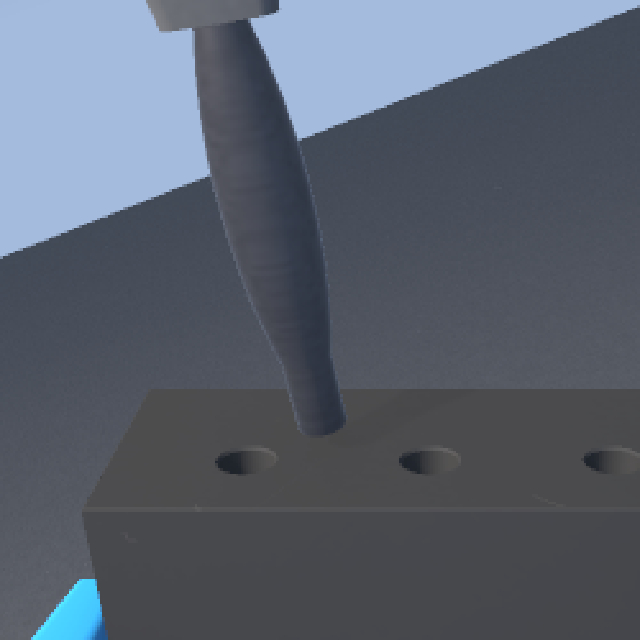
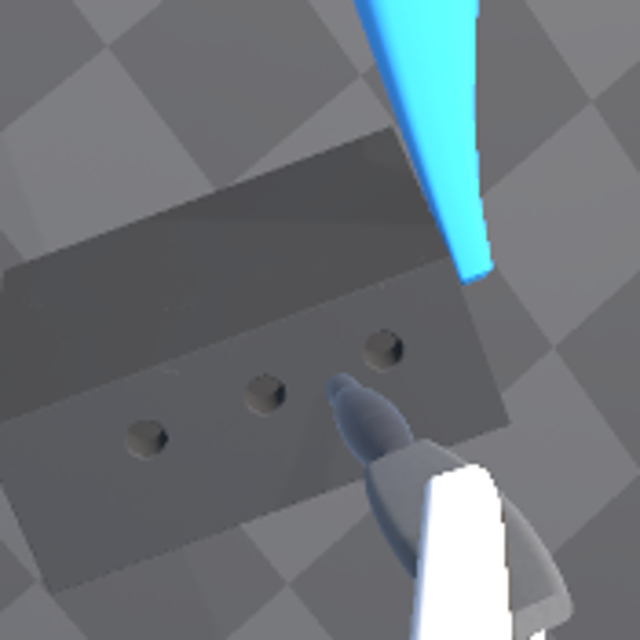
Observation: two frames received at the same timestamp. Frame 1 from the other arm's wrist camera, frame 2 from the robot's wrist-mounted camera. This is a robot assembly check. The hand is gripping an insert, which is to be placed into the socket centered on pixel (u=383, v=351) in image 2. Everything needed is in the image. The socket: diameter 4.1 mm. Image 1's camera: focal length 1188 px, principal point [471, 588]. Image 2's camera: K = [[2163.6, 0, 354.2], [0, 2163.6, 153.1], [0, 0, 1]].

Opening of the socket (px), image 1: [246, 460]
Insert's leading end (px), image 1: [322, 424]
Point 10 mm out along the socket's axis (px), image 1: [231, 327]
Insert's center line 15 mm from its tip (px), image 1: [271, 223]
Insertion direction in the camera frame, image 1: [0.00, 0.84, 0.54]
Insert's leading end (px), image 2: [341, 389]
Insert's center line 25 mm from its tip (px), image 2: [394, 455]
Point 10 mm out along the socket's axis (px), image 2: [395, 387]
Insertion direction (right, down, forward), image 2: [-0.10, -0.28, 0.96]
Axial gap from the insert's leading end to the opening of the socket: 2.2 mm
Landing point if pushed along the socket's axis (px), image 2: [339, 381]
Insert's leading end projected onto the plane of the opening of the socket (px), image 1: [324, 451]

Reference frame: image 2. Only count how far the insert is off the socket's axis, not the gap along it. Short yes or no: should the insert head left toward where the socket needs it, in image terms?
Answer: No

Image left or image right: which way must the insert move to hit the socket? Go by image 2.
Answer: Image right

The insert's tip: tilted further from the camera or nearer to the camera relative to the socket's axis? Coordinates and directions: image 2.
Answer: Further

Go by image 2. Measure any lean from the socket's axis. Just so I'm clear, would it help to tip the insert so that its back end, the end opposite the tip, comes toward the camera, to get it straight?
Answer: No

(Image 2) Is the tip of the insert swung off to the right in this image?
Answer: No.

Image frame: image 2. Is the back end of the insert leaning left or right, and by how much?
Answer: Right, 8°

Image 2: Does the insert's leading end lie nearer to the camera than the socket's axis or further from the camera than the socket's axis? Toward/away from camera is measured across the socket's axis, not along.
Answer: Further

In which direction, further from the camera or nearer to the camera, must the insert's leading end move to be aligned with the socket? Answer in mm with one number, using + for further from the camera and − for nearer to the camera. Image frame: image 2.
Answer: -1.9
